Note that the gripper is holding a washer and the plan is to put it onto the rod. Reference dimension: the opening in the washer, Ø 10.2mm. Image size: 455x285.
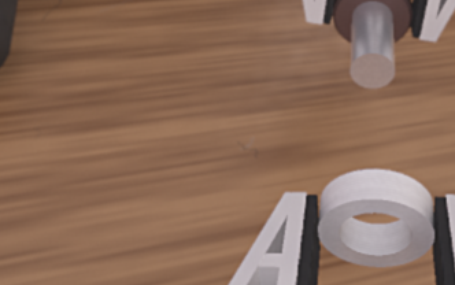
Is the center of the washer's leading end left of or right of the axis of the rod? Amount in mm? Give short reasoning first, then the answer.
Leading end at (376, 203), rod at (372, 71)
Gap along the axis ≈ 30.2 mm
Pushed straight on, it lands at (375, 72)
Its miss has a component of 2.7 px right
Scale that way ≈ 5.63 px/mm
Offset = 2.7 / 5.63 = 0.5 mm
Answer: right, 0.5 mm
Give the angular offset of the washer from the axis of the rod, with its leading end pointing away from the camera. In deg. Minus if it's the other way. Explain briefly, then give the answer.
If it were straight, the washer would be seen about 48° from end-on
It's seen about 54° from end-on
Its rear end leans 54 - 48 = 6° away from the camera, so its leading end points toward the camera
Answer: -6
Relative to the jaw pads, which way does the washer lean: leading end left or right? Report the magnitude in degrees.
right, 1 degree
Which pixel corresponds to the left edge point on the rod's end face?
(350, 71)
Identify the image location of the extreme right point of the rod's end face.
(395, 71)
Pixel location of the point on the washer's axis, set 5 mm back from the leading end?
(375, 233)
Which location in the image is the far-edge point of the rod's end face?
(372, 88)
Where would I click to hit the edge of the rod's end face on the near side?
(372, 53)
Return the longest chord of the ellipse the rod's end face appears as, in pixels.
45 px
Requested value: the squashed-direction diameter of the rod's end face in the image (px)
35 px
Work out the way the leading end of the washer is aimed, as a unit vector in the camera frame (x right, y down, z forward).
[0.09, -0.63, 0.77]
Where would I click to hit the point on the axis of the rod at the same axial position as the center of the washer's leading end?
(373, 202)
